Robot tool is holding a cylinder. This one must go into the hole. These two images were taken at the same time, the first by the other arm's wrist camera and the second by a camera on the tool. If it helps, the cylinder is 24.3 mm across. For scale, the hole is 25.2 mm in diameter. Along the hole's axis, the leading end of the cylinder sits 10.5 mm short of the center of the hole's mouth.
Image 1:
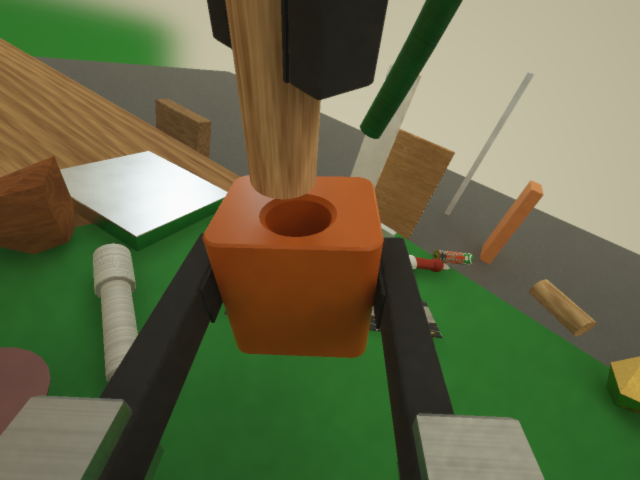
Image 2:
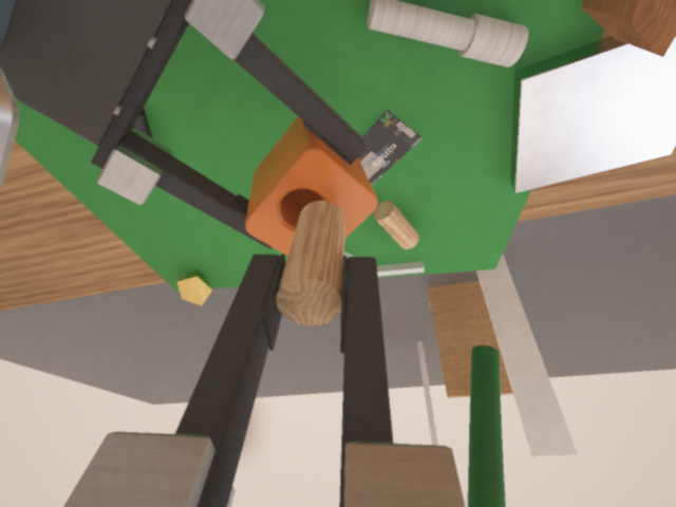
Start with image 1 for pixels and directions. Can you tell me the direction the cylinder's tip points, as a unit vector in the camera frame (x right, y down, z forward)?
[-0.06, 0.66, 0.75]

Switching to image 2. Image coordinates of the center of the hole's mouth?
(303, 211)

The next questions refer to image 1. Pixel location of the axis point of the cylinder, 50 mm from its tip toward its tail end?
(277, 12)

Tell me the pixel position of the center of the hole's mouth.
(298, 213)

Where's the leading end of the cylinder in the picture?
(283, 178)

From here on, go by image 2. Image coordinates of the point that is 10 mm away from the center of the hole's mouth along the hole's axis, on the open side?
(304, 221)

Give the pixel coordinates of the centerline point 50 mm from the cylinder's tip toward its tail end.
(312, 284)

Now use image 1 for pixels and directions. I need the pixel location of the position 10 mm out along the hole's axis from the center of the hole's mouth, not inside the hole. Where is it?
(296, 189)

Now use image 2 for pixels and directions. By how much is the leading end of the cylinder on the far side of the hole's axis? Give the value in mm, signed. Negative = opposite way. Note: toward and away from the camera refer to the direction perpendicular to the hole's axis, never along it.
1

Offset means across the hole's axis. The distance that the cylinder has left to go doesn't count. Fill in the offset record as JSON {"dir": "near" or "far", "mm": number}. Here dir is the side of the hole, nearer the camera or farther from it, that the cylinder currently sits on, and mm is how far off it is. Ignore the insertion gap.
{"dir": "far", "mm": 1}

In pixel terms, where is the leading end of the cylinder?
(322, 221)

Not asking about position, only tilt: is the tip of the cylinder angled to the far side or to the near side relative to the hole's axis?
Far side

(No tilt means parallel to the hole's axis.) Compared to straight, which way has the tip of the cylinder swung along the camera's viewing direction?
Away from the camera

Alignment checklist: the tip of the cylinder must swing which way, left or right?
left

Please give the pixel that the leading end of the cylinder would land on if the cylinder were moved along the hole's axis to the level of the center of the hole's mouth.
(320, 211)

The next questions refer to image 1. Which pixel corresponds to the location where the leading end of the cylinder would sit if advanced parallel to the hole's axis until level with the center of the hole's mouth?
(285, 202)

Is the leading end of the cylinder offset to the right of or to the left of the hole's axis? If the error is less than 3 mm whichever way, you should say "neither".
Left

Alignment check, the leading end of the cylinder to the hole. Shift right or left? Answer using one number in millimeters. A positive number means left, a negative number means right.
-5
